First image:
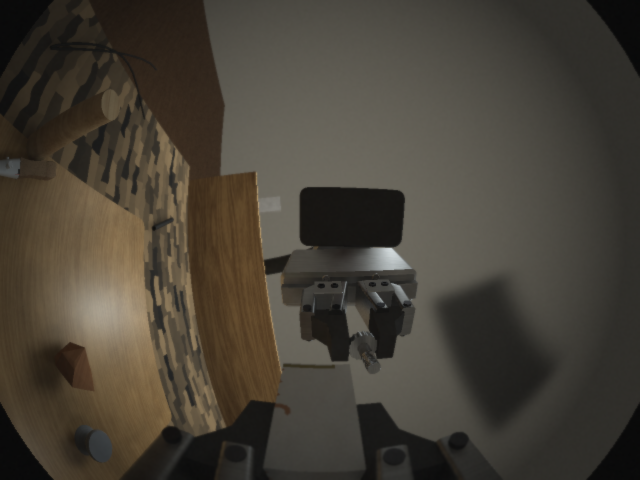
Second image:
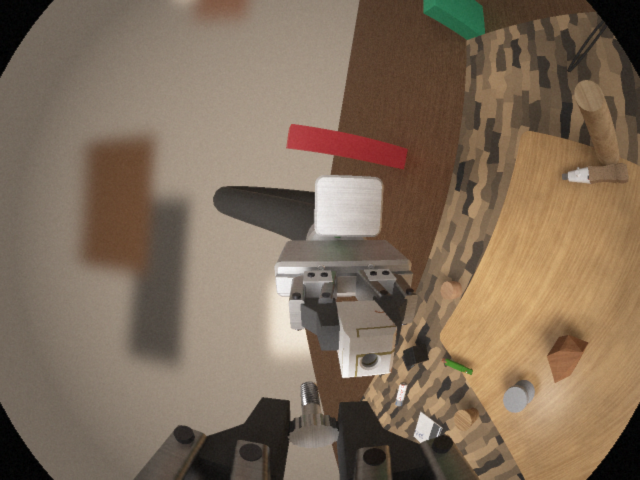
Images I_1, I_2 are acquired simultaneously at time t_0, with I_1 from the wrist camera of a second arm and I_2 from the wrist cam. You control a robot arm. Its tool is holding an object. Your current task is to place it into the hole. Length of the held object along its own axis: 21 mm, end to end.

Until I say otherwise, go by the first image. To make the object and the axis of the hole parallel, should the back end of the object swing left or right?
right
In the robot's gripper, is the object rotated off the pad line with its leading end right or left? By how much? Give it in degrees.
6.6° right
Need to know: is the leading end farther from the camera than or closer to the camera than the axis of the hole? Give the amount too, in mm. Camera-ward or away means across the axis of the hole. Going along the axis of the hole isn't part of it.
6 mm farther
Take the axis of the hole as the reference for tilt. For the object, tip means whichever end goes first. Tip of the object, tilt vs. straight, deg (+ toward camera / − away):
6.5°
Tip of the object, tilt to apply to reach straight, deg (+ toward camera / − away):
-6.5°
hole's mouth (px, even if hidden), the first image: (315, 386)
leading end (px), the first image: (374, 368)
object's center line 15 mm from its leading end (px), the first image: (364, 350)
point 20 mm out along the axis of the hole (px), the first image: (316, 351)
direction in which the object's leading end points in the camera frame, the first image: [0.09, 0.08, -0.99]
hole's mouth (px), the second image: (370, 361)
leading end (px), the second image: (308, 386)
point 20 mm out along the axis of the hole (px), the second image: (384, 394)
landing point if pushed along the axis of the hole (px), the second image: (309, 369)
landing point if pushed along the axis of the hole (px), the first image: (379, 387)
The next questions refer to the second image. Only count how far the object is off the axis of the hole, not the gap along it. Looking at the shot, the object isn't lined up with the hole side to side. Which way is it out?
Left
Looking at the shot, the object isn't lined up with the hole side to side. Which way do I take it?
Right
